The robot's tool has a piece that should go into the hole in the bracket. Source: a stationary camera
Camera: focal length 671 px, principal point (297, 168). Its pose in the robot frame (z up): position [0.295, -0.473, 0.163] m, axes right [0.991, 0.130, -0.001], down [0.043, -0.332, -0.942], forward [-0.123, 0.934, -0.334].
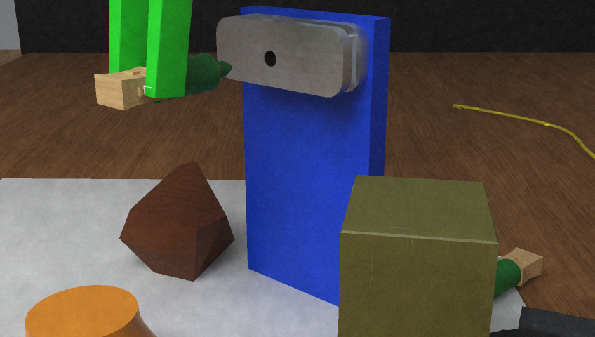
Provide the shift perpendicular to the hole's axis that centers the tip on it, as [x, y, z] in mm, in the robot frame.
[-0.1, 0.1, 0.0]

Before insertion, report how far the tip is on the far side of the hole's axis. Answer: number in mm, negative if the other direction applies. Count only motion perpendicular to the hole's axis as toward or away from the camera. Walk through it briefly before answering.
Tip at (229, 67), hole at (270, 58)
Gap along the axis ≈ 23.2 mm
Pushed straight in, it lands at (270, 58)
Its miss has a component of 0.2 px towards the camera
Scale that way ≈ 1.79 px/mm
Offset = 0.2 / 1.79 = 0.1 mm
Final answer: -0.1

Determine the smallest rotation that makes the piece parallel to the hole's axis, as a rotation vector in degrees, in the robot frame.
[0, 0, 0]
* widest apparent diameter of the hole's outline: 16 px
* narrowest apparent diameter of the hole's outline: 11 px
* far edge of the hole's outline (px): (264, 59)
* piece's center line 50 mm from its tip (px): (120, 89)
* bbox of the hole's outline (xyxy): [264, 50, 275, 66]
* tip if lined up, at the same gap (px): (229, 67)
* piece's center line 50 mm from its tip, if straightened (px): (120, 89)
